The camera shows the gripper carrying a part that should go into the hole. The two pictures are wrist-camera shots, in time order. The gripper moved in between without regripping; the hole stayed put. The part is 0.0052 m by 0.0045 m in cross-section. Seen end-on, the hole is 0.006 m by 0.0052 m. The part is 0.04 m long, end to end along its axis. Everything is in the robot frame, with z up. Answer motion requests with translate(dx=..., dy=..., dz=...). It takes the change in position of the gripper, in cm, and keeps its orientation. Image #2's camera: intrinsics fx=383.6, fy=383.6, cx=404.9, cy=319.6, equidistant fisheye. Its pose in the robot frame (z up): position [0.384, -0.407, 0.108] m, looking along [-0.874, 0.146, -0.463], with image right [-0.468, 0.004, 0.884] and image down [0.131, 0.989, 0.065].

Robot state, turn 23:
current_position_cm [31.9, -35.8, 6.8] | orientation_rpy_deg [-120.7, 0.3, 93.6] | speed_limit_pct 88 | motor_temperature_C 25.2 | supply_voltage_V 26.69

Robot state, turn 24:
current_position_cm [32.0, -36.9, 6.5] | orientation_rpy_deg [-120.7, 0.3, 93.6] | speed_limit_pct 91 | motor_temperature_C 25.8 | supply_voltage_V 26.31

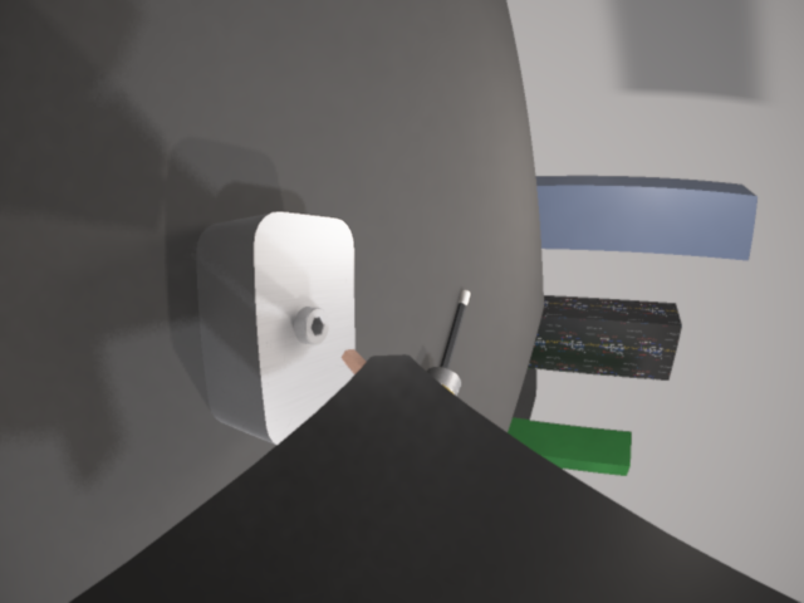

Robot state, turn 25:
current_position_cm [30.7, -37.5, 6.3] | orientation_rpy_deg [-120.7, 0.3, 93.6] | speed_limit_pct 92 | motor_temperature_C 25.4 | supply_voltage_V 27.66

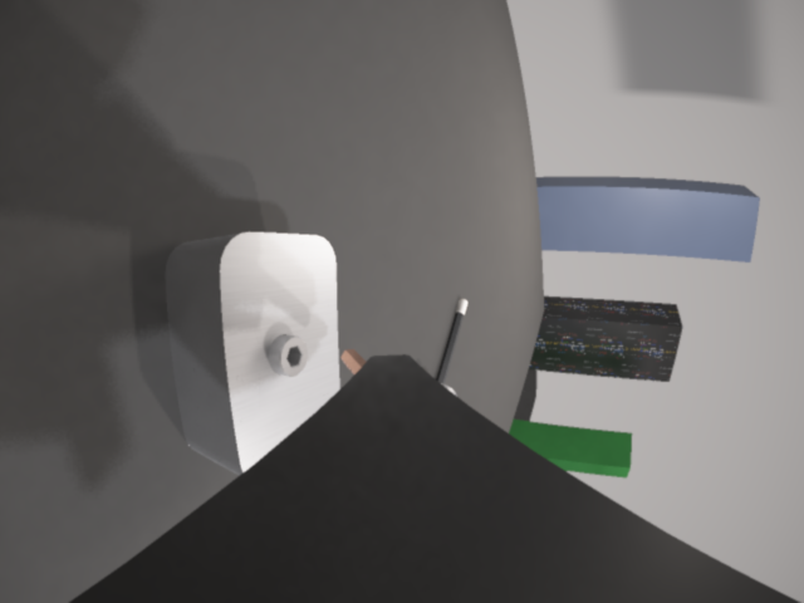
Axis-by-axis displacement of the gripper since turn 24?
[-1.3, -0.6, -0.2]
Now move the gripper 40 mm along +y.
translate(dx=0.0, dy=4.0, dz=0.0)
